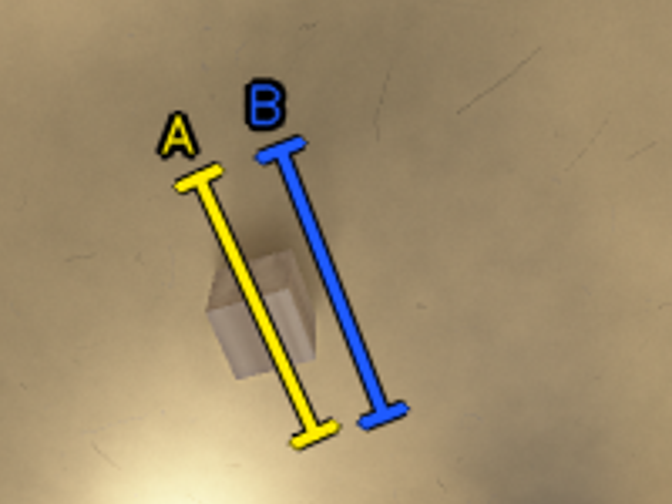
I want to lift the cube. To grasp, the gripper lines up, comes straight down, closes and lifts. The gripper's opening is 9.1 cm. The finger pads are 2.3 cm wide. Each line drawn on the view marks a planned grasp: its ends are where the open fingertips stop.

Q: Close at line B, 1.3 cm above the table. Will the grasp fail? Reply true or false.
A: true
